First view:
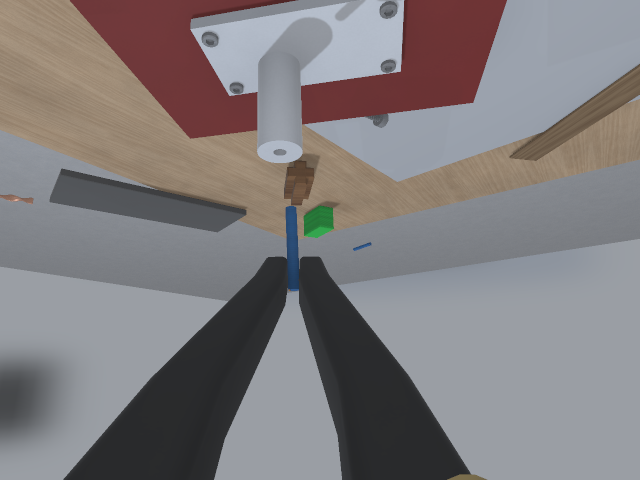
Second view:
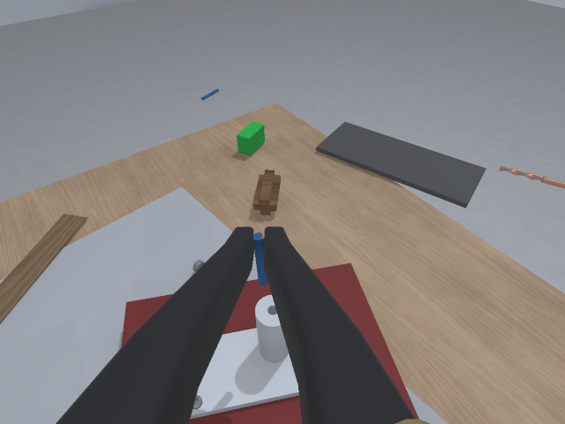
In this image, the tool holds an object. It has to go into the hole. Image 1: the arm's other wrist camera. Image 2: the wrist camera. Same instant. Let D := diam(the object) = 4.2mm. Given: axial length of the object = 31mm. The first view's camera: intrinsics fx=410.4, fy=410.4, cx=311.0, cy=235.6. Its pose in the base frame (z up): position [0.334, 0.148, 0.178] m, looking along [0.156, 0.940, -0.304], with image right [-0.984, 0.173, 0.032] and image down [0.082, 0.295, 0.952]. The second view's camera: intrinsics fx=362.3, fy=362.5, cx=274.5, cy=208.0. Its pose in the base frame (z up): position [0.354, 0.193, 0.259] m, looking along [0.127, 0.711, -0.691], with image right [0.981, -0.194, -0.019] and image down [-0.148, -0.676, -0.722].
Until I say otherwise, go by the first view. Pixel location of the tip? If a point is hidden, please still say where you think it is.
[290, 208]
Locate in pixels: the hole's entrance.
[280, 152]
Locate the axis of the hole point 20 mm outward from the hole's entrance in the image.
[280, 199]
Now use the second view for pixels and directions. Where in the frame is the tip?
[263, 282]
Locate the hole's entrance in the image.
[272, 310]
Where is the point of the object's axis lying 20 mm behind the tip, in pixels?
[260, 254]
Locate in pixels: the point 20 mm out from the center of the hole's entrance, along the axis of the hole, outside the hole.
[271, 287]
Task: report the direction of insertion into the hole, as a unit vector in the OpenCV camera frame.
[0.02, 0.72, 0.69]
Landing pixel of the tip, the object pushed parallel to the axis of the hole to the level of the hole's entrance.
[265, 309]
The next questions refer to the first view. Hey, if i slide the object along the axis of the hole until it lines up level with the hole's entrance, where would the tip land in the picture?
[289, 152]
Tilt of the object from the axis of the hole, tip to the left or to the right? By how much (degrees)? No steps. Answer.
1° left
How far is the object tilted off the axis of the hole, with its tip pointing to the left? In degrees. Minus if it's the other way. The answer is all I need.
+1
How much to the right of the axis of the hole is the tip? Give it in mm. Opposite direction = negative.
+3.9
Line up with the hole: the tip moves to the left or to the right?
Left
